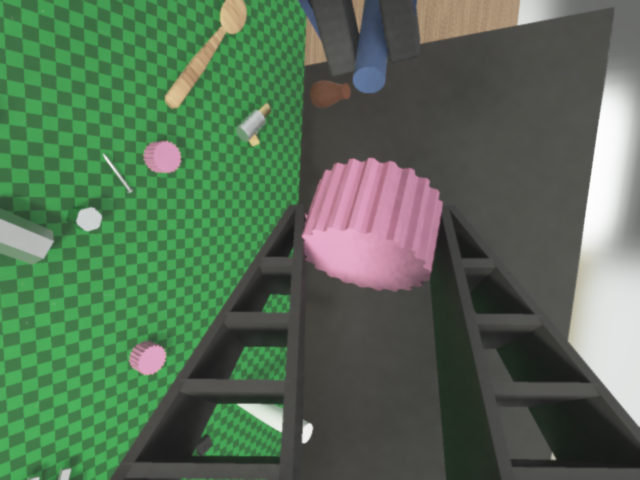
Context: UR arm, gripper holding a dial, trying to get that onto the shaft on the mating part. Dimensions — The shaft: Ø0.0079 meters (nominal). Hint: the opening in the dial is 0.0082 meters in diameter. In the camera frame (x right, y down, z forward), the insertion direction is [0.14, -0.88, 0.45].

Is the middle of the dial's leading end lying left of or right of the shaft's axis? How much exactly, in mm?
5 mm right
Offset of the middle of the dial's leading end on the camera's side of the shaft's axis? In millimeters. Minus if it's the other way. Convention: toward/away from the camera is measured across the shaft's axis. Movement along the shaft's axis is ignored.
-4
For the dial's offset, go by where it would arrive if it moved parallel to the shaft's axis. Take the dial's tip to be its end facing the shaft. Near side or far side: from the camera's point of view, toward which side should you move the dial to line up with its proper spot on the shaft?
Near side
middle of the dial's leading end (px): (378, 199)
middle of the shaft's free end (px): (368, 80)
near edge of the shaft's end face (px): (369, 66)
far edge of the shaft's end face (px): (368, 93)
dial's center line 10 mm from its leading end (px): (368, 238)
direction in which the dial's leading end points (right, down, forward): [0.28, -0.86, 0.43]
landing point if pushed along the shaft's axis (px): (387, 94)
